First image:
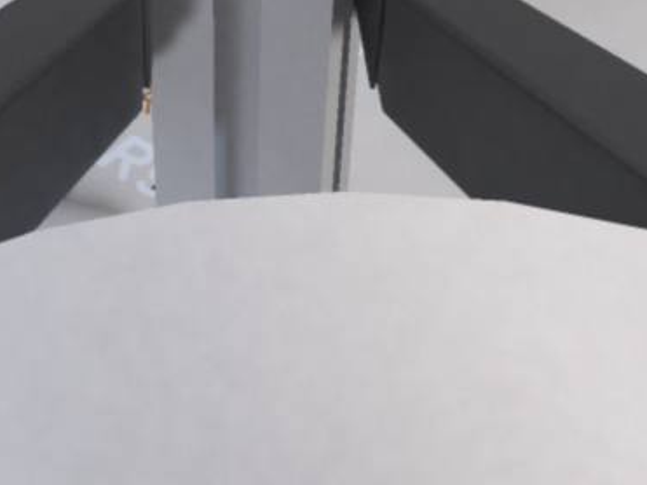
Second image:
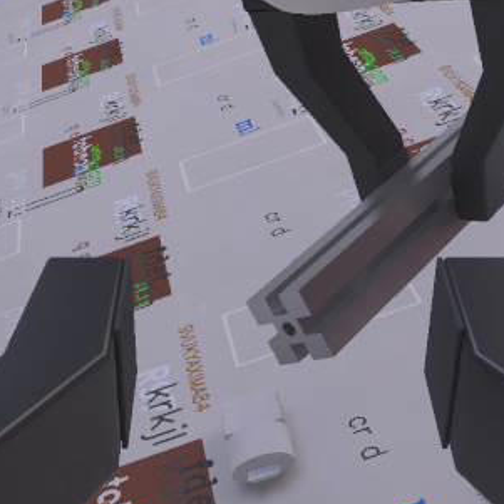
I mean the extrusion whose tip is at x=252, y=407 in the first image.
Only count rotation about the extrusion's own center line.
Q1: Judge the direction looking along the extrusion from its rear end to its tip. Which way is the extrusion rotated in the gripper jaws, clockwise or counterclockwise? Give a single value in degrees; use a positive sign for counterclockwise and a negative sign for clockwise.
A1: -18
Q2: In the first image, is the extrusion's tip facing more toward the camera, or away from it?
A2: Away
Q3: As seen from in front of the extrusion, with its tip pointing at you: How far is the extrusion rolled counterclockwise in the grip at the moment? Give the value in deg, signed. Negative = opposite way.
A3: 18
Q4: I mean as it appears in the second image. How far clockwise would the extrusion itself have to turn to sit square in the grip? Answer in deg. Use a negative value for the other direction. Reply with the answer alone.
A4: 18
